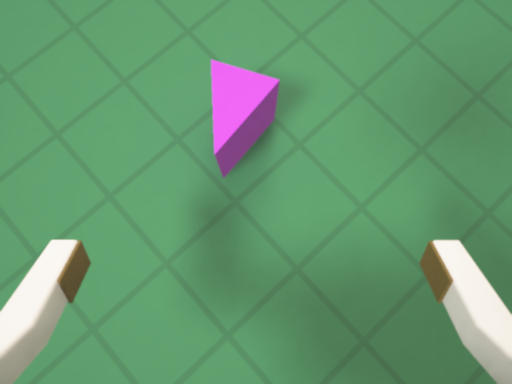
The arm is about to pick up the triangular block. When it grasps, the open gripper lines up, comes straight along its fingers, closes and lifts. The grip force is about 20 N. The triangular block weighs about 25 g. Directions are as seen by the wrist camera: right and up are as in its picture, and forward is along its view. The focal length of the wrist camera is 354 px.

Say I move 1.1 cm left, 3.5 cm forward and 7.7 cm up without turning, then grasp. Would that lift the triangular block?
No

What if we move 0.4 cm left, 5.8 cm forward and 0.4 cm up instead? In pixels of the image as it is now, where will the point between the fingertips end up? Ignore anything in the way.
(248, 223)

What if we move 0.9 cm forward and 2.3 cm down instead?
(255, 312)

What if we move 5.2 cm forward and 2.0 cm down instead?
(255, 275)

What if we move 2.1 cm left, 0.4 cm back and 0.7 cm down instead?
(187, 275)

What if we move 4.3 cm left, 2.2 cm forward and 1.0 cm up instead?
(145, 216)

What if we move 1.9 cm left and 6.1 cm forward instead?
(217, 231)

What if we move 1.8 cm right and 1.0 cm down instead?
(309, 283)

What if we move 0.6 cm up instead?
(255, 232)
